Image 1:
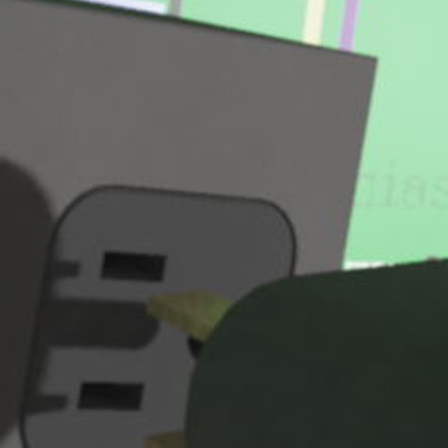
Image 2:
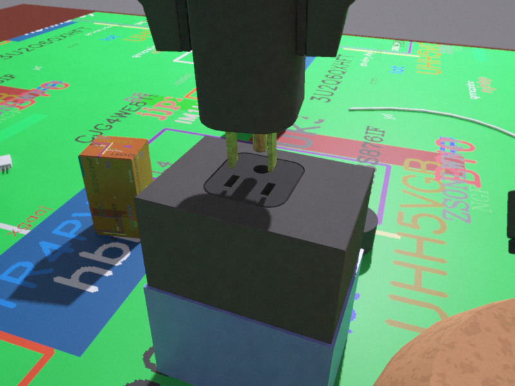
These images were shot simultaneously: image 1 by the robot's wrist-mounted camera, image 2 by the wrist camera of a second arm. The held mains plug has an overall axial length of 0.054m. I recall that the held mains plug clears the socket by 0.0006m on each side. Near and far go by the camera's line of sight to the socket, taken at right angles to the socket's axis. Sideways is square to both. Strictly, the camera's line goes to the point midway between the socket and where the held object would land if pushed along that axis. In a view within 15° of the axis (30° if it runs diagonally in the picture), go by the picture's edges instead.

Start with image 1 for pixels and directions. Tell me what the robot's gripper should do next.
Roll the held mains plug 8.6 deg clockwise, as seen from its back end. Then guide it straight in.
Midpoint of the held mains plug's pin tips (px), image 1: (216, 361)
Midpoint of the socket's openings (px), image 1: (164, 333)
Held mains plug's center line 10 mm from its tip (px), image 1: (295, 403)
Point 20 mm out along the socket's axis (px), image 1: (318, 423)
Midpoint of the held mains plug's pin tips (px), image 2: (256, 158)
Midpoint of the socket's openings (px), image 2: (255, 177)
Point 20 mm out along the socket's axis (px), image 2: (256, 122)
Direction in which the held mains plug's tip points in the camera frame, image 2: [0.03, 0.84, 0.54]
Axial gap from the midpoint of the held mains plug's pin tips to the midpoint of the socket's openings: 7.1 mm
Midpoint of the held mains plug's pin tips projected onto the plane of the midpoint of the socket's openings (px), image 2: (256, 176)
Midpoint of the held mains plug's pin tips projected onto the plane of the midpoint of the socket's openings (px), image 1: (168, 333)

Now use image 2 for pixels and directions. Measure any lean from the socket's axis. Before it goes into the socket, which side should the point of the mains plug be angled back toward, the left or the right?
It should be angled back toward the left.
